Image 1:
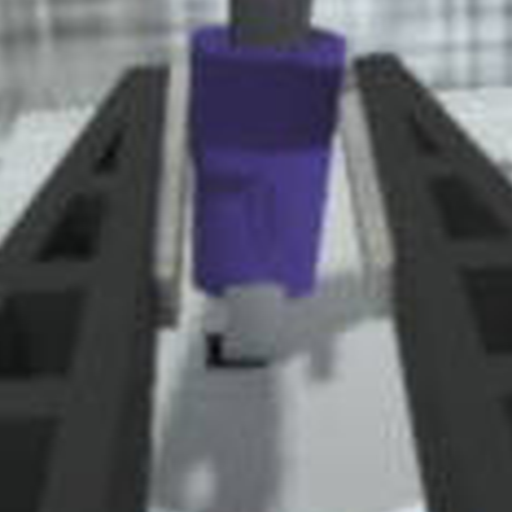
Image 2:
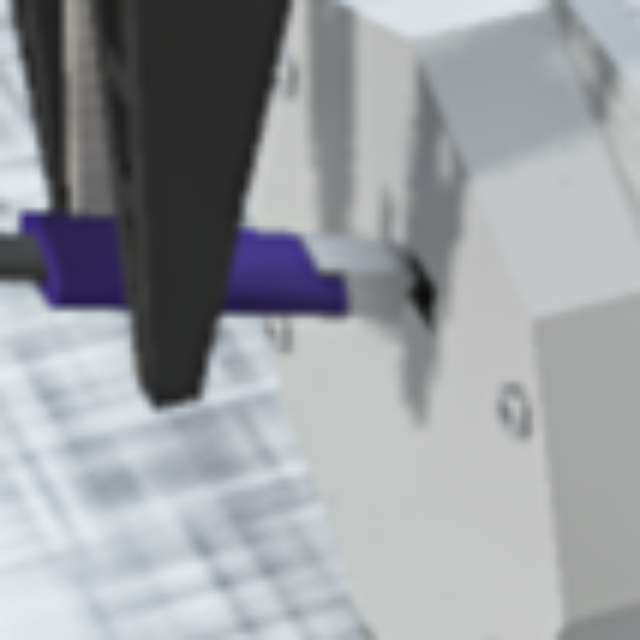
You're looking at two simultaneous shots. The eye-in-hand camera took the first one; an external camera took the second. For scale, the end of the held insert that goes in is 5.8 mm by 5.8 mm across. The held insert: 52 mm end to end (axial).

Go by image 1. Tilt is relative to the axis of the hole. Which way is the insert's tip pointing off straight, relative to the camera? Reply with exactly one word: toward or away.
away

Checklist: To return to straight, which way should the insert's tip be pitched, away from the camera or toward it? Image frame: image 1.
The tip should be pitched 16° toward the camera.

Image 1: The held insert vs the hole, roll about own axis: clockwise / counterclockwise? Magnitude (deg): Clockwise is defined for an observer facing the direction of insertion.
Hard to tell from this view: somewhere between 22° clockwise and 9° counterclockwise. I'd look again from closer, or from another side.

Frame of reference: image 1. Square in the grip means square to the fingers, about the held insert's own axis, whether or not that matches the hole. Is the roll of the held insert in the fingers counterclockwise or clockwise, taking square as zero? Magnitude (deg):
Hard to tell from this view: somewhere between 16° clockwise and 14° counterclockwise. I'd look again from closer, or from another side.

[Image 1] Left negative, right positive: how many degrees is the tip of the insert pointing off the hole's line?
-5°

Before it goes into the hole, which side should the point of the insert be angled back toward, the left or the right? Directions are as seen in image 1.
It should be angled back toward the right.

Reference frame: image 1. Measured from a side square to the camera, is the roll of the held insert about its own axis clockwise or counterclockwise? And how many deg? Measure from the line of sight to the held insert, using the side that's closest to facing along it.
Hard to tell from this view: probably between 20° clockwise and 10° counterclockwise. A closer look or another angle would help.
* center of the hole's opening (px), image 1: [236, 349]
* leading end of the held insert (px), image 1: [250, 337]
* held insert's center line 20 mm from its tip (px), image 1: [258, 195]
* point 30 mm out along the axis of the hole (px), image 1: [220, 83]
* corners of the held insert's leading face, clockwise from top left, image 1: [222, 314], [276, 315], [278, 362], [222, 360]
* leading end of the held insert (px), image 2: [399, 280]
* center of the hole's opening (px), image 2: [421, 291]
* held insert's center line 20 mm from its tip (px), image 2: [218, 269]
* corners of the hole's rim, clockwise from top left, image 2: [410, 249], [435, 286], [432, 333], [408, 297]
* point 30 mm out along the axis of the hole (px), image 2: [147, 360]
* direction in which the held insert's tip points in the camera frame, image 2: [0.88, -0.04, 0.48]
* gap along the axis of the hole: 2 mm
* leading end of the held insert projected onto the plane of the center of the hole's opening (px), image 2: [416, 276]
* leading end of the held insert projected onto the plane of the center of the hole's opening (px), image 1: [251, 354]

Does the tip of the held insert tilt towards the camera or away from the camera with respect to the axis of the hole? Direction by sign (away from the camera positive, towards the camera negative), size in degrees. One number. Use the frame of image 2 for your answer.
7

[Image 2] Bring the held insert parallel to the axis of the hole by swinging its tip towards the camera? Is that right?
yes
